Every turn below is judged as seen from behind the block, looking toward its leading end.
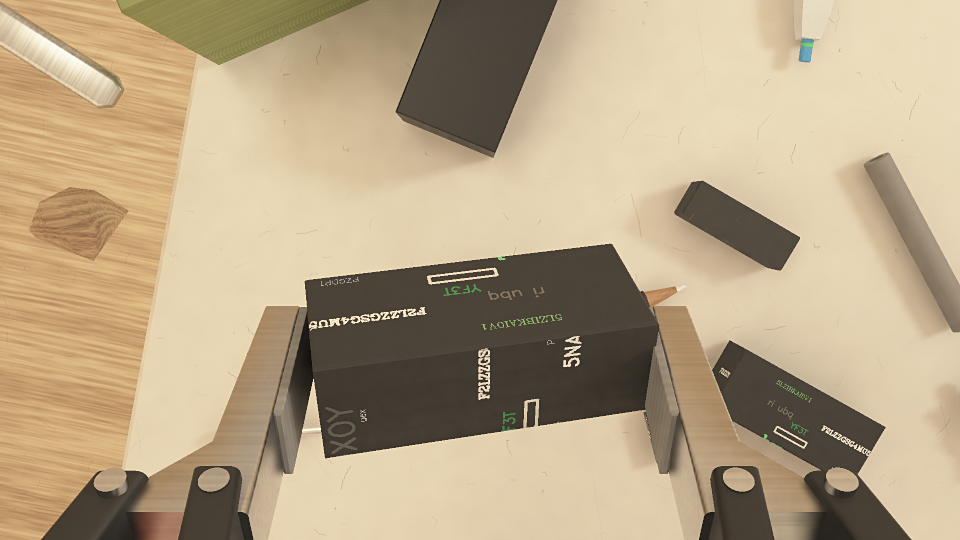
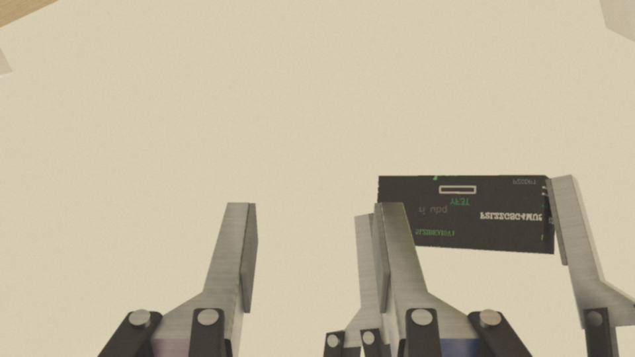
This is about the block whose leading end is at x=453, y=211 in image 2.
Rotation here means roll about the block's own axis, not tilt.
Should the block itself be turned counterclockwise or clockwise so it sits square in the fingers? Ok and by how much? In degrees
Clockwise, 12°

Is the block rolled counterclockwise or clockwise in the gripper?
Counterclockwise
